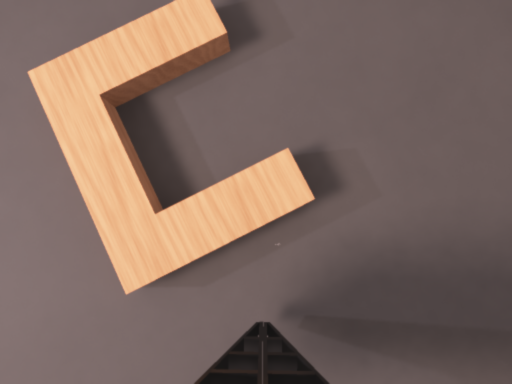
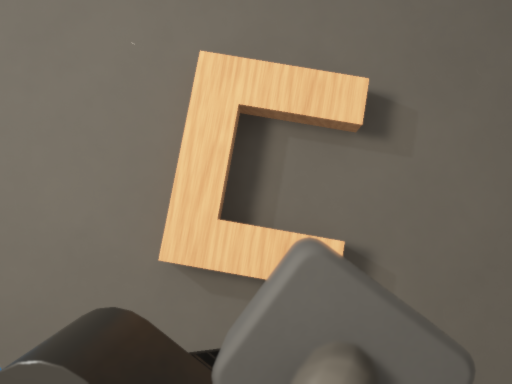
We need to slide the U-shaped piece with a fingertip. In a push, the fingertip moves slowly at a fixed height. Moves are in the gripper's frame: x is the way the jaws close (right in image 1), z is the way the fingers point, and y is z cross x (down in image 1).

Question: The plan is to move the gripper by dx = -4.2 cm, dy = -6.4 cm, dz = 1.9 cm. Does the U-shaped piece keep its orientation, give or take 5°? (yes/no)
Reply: yes

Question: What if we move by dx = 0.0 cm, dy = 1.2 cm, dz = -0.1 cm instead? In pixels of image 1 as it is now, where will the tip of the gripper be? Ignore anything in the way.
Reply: (262, 349)

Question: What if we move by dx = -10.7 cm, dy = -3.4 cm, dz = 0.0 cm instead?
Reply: (47, 262)

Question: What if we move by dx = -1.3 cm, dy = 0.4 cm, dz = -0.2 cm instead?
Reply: (236, 335)
